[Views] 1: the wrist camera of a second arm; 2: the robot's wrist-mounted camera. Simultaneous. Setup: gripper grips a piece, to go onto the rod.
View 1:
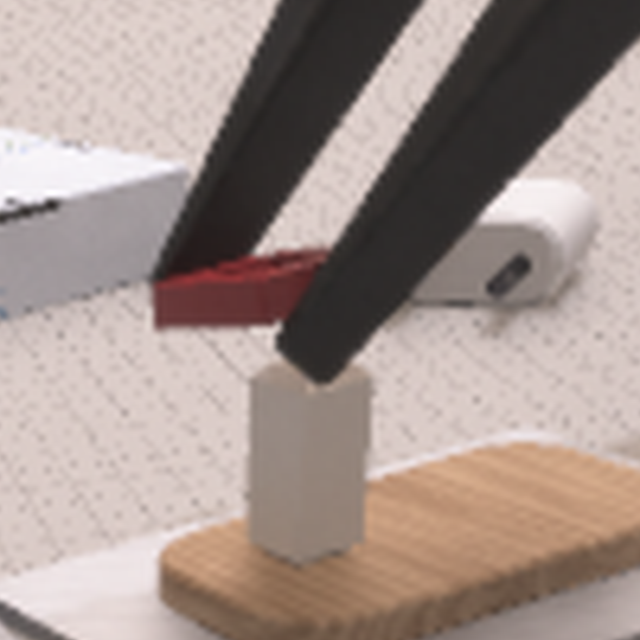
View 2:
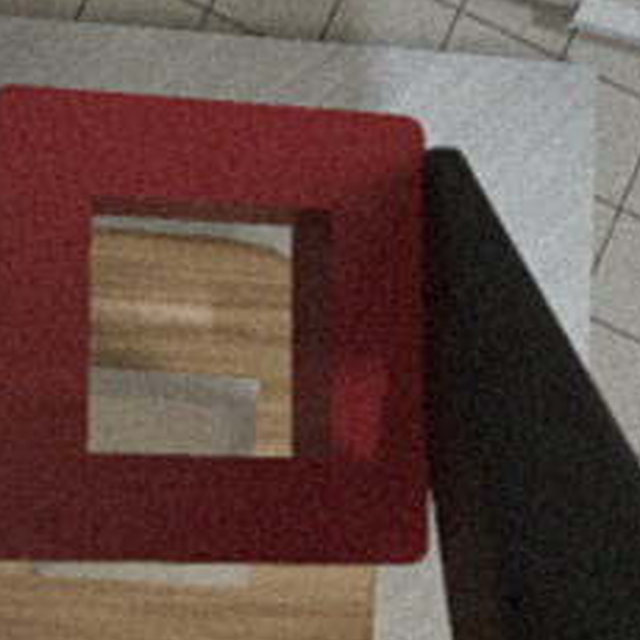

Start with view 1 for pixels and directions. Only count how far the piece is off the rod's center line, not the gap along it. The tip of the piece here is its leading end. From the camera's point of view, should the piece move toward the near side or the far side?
Toward the far side.

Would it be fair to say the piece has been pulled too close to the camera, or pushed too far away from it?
pulled
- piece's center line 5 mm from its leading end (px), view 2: (208, 328)
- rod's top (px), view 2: (153, 473)
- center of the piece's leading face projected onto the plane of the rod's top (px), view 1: (272, 373)
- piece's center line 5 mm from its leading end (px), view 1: (270, 269)
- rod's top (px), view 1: (312, 363)
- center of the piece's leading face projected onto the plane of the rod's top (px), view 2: (163, 355)
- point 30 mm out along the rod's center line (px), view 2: (217, 438)

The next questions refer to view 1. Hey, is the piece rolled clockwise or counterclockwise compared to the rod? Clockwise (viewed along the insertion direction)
counterclockwise

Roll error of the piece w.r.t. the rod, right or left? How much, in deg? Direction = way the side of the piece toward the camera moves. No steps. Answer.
right, 3°
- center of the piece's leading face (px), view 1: (274, 310)

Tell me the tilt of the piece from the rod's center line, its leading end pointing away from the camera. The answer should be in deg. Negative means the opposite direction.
-9

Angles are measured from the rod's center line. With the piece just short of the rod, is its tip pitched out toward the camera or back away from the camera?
Out toward the camera
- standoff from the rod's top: 8.0 mm

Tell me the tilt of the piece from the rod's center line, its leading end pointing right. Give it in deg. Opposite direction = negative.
8
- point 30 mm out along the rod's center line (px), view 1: (324, 115)
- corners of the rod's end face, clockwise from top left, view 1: (269, 363), (316, 350), (355, 363), (307, 376)

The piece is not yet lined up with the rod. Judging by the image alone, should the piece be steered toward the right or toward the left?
Toward the right

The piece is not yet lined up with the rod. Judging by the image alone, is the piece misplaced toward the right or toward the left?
Toward the left
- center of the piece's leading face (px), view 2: (177, 339)
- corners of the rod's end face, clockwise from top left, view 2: (85, 395), (230, 405), (221, 552), (74, 543)

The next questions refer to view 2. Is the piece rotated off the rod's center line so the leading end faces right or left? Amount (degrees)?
left, 12°
